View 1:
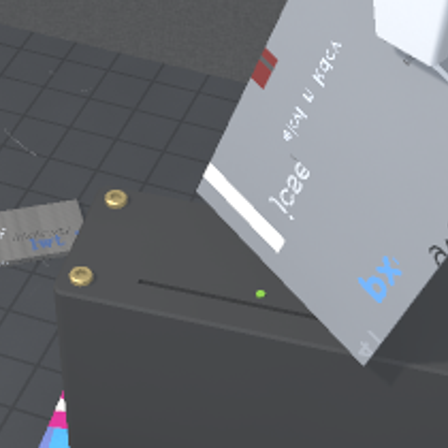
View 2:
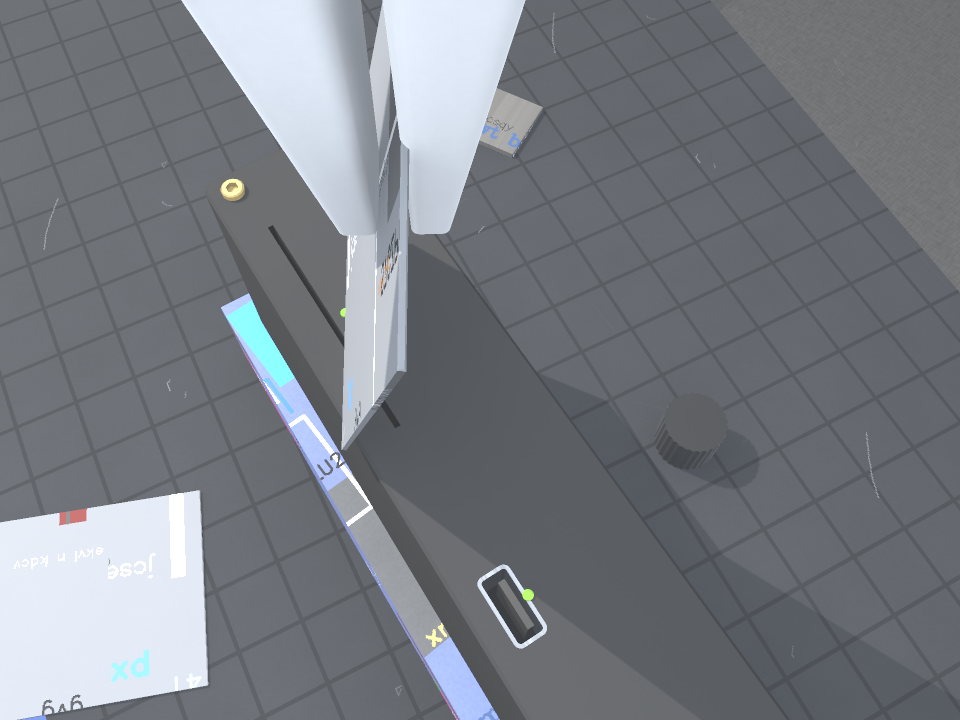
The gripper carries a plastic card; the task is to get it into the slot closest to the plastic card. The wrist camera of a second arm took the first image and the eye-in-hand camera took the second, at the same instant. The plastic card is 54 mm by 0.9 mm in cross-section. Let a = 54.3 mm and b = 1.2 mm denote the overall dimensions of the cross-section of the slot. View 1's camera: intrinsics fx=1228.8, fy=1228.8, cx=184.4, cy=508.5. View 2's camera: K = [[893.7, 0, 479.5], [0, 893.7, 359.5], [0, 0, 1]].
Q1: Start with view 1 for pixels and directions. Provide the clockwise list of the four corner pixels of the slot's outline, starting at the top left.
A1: (143, 280), (374, 327), (373, 331), (142, 283)
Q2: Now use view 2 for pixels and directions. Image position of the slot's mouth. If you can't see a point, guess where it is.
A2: (330, 321)
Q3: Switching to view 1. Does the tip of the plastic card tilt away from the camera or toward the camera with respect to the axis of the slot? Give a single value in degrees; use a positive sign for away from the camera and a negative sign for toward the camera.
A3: 0.8
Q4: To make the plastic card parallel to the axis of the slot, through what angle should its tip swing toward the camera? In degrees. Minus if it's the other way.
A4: 0.8
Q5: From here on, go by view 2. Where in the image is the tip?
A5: (347, 311)
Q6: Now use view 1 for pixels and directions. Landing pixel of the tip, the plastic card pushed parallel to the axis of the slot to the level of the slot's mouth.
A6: (276, 300)
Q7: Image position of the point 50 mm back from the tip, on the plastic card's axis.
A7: (386, 98)
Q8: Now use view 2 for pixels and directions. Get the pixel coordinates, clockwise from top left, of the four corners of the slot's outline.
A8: (270, 231), (275, 228), (397, 420), (392, 423)
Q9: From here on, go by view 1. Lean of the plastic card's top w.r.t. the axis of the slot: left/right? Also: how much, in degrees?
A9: right, 18.7°
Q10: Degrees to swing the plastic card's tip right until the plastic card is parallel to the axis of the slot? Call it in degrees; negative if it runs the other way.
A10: 18.7
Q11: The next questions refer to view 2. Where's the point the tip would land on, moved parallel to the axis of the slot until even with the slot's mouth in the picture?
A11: (351, 328)
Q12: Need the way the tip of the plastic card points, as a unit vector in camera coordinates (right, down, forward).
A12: [-0.21, 0.19, 0.96]
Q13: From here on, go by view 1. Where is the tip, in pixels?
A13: (279, 276)
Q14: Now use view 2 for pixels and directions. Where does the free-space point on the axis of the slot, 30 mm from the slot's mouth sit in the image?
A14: (306, 238)
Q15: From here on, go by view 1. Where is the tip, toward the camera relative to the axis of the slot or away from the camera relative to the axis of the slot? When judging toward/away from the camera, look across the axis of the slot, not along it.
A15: away
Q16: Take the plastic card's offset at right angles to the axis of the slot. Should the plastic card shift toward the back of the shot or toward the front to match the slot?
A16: Toward the front
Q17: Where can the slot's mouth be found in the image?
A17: (257, 305)
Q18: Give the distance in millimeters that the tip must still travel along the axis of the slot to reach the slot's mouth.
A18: 7.1 mm
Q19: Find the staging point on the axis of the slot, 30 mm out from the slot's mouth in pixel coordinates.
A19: (266, 198)
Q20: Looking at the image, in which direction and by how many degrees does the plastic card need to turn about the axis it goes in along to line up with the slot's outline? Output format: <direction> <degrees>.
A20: counterclockwise 30.6
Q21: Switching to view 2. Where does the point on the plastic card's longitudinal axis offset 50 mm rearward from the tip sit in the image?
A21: (372, 227)
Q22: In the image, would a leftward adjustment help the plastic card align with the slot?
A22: Yes
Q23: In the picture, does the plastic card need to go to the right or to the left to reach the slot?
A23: It needs to go to the left.
